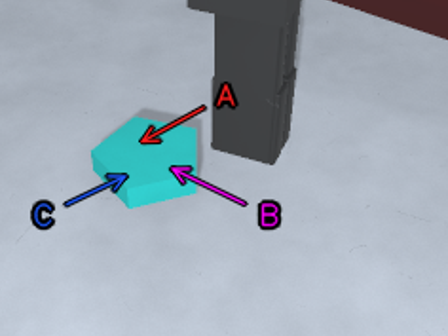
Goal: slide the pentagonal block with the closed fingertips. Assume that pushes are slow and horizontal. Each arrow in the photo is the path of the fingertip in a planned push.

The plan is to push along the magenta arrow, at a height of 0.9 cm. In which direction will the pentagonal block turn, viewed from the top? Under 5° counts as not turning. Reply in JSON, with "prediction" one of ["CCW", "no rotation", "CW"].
{"prediction": "no rotation"}

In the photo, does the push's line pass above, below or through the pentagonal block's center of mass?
Through it

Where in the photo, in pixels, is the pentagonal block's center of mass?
(149, 160)

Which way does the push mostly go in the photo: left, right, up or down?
left
